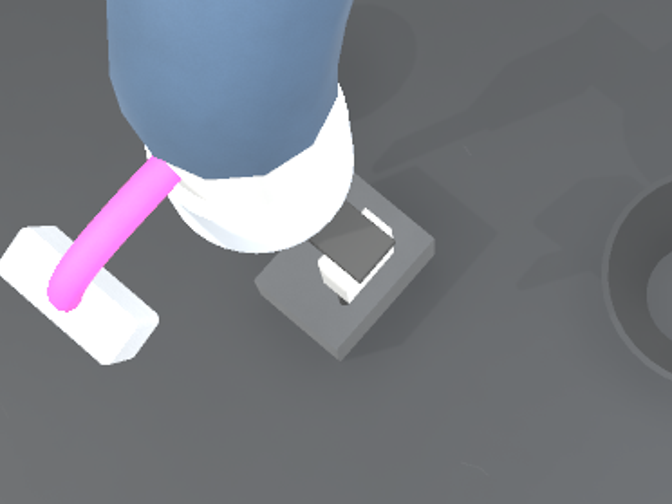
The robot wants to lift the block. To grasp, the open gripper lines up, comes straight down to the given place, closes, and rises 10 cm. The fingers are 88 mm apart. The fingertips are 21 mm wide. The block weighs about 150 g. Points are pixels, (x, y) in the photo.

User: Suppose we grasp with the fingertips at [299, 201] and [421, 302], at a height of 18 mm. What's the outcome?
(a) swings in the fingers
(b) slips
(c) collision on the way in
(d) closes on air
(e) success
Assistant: e
